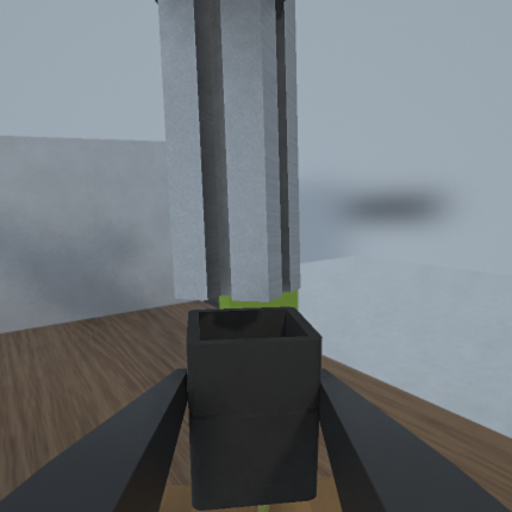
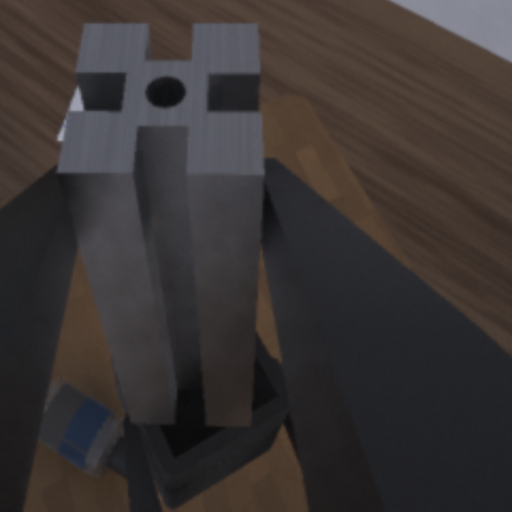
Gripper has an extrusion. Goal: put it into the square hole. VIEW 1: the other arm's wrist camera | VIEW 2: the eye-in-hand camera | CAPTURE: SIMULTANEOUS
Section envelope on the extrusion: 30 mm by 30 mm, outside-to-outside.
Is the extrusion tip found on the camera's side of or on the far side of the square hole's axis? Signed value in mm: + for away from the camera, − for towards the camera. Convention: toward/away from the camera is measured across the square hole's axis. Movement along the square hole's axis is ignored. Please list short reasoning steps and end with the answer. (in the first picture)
The first picture: leading end at (241, 293), square hole at (248, 322)
The second picture: leading end at (192, 363), square hole at (198, 369)
Let g be the gap along the axis, d the offset away from the first picture's camera, and s the offset to the right in the first picture
s ≈ -2.2 mm
In the first picture it looks 9.4 mm out along the axis: 0.96 g + 0.28 d = 9.4
In the second picture it looks 1.4 mm out along the axis: 0.27 g + 0.85 d + 0.45 s = 1.4
Solving: g = 9.9 mm, d = -0.3 mm
Answer: -0.3

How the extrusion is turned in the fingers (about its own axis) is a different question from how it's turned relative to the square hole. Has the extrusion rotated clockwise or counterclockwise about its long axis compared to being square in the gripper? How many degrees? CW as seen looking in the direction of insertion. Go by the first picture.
Clockwise, 3°

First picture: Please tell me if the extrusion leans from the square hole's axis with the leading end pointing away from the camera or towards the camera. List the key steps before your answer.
Leading end at (241, 293)
50 mm back along its center line: (235, 129)
If it were straight, that would be at (240, 126)
The difference has a component of 2.4 px away from the camera
At about 0.59 px/mm, that's 2.4 / 0.59 = 4.1 mm
Its rear end leans asin(4.1 / 50) = 5° that way, so its leading end points towards the camera
Answer: Towards

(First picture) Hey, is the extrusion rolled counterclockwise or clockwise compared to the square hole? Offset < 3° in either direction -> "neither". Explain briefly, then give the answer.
Across its leading end, its midline runs from (200, 292) to (286, 294)
Matched to the square hole, that would run from (193, 295) to (287, 290)
So it's rolled about 30° clockwise
Answer: Clockwise

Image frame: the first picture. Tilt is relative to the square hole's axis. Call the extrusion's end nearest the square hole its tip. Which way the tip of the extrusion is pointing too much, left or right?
It points too much to the right.

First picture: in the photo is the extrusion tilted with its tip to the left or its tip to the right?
right

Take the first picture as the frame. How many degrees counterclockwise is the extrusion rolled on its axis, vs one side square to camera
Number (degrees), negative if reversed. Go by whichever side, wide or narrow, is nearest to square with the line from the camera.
-25

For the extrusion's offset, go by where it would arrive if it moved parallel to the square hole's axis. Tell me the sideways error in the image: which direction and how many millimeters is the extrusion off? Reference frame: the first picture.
Left, 2.2 mm

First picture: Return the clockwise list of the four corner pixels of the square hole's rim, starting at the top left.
(198, 312), (286, 309), (309, 336), (199, 340)

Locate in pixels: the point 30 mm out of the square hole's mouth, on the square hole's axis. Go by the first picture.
(248, 229)

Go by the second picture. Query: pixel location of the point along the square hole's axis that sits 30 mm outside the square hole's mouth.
(202, 332)

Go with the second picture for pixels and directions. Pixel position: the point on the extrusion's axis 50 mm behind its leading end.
(184, 276)

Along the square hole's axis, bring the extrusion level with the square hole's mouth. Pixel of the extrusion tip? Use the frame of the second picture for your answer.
(192, 374)

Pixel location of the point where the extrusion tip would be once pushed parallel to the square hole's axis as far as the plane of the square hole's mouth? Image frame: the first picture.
(241, 323)

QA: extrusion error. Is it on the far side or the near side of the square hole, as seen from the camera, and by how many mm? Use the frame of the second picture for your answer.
Near side, 1.4 mm

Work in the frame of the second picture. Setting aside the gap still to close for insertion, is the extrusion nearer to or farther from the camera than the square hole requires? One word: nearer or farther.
nearer

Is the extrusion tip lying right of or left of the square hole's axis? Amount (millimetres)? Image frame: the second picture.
Left, 1.8 mm
